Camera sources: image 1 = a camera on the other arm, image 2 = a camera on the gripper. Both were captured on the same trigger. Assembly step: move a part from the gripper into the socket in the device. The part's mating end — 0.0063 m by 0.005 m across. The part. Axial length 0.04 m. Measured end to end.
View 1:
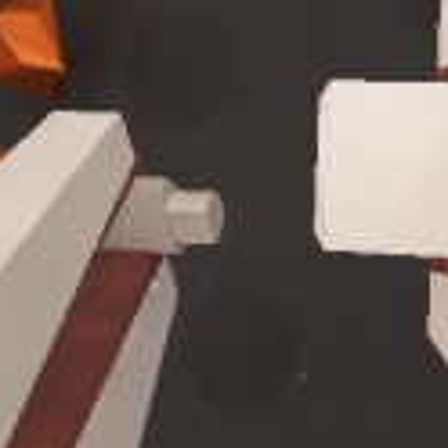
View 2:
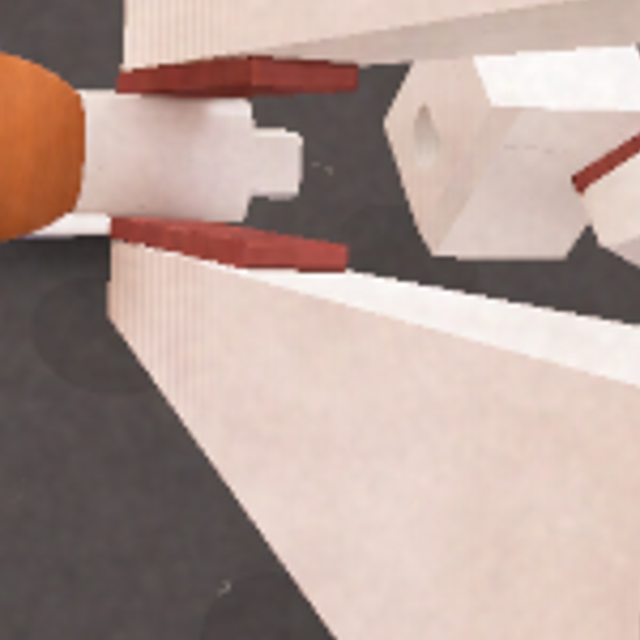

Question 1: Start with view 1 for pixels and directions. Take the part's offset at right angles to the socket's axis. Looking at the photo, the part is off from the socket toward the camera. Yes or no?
Yes
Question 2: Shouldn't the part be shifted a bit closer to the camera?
No
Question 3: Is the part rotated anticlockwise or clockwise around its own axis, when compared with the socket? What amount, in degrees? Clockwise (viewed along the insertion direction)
40.9 degrees clockwise
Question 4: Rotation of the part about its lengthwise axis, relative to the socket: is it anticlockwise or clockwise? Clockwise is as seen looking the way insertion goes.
clockwise
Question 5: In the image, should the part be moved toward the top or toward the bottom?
Top
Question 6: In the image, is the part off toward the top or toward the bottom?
Bottom
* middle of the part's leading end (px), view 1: [214, 218]
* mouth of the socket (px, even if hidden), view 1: [351, 171]
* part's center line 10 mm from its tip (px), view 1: [137, 214]
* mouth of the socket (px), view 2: [426, 136]
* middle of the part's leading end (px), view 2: [293, 165]
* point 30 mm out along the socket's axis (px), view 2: [136, 129]
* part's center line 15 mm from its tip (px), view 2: [142, 156]
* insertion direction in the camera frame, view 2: [0.98, 0.02, 0.18]
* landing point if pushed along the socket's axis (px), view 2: [452, 168]
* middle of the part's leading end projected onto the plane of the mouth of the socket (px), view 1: [343, 225]
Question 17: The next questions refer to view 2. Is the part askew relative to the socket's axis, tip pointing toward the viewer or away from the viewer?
away
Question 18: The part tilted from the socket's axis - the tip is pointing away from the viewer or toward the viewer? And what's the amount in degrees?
2.3 degrees away
